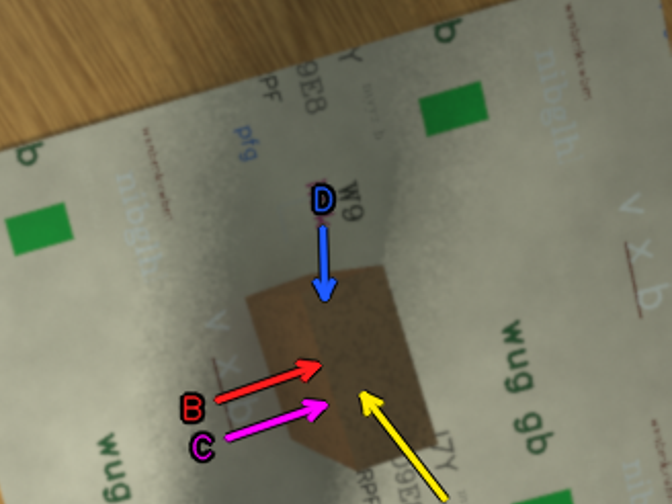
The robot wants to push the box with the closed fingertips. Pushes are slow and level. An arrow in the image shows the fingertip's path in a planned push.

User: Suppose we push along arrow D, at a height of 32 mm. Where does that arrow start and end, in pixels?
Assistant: From (322, 228) to (324, 297)

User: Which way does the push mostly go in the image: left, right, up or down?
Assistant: down

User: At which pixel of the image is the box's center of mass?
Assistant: (331, 363)

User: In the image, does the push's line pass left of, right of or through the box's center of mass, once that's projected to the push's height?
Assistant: Through it

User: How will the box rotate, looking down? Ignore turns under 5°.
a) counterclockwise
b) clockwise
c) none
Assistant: c
